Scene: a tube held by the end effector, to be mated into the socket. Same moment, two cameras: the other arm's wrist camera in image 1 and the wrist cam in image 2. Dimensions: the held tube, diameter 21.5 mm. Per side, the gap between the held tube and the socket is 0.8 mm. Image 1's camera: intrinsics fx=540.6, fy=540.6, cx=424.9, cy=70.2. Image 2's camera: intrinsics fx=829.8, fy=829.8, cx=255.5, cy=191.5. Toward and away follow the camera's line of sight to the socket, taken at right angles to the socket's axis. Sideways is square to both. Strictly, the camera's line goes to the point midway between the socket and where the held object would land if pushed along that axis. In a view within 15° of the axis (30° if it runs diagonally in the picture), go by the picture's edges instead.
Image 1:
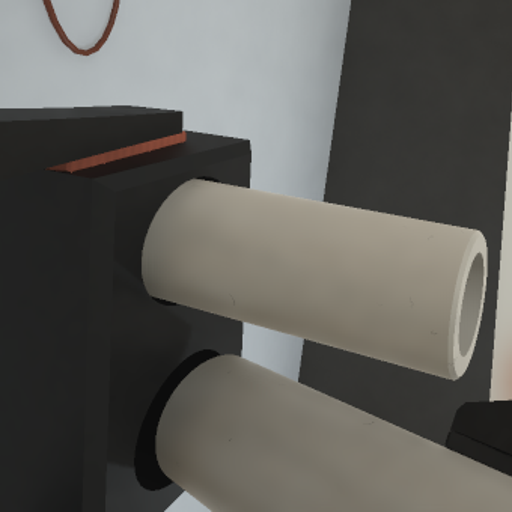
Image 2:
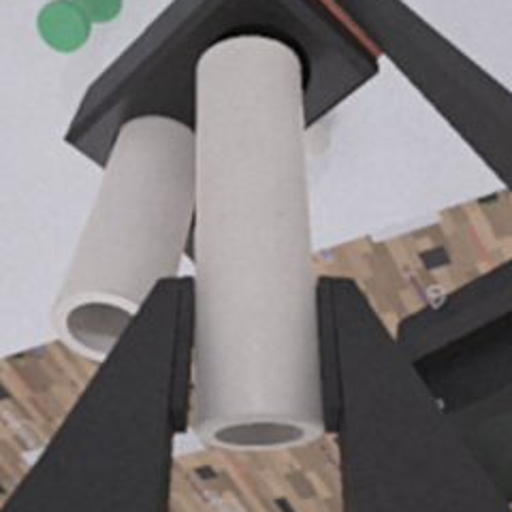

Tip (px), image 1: [211, 416]
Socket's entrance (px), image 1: [185, 416]
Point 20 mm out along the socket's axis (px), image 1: [275, 448]
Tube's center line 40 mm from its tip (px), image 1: [361, 505]
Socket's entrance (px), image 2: [257, 71]
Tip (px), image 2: [248, 71]
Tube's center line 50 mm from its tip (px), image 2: [255, 290]
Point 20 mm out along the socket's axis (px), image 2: [247, 125]
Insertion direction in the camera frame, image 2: [0.10, -0.64, 0.76]
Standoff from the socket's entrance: 4 mm
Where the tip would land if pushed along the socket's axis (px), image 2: [250, 61]
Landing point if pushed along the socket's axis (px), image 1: [195, 410]

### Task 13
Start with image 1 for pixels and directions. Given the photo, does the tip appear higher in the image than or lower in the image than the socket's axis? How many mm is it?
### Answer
Higher, 1 mm

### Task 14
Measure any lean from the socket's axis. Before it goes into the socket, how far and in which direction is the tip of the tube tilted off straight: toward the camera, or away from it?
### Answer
20° away from the camera

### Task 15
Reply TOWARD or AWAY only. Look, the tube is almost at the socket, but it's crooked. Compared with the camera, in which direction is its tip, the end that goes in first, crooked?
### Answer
AWAY

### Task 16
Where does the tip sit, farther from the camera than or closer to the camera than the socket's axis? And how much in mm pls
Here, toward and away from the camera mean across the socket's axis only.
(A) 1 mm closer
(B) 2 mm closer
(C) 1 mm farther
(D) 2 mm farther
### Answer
D

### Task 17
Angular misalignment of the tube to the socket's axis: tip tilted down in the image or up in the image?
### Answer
Up

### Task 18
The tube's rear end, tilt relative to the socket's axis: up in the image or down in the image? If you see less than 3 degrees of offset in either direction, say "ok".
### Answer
Down
